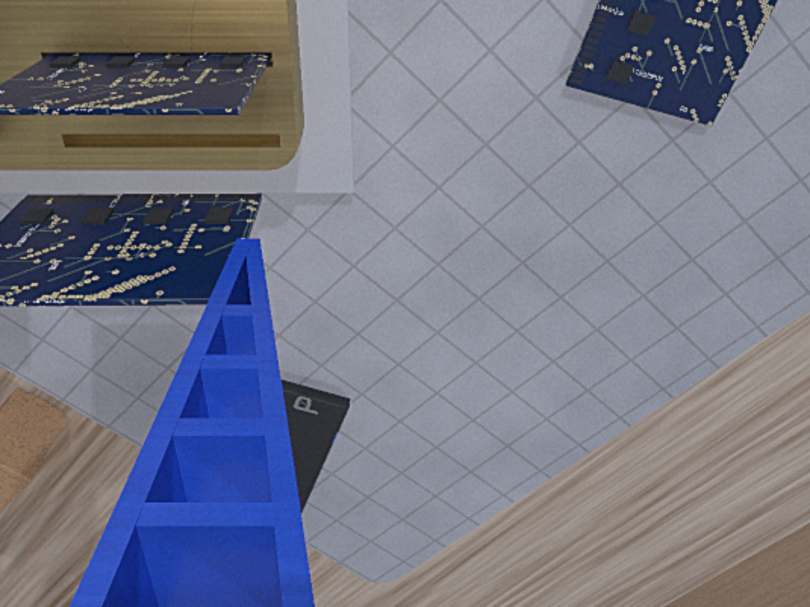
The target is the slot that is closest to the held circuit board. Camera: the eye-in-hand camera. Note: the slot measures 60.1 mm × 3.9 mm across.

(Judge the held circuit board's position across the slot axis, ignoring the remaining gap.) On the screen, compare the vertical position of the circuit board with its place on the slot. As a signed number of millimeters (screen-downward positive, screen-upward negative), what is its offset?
+4.5 mm
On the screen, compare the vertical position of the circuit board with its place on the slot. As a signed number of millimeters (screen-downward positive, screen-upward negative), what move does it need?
-4.5 mm
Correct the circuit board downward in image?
No
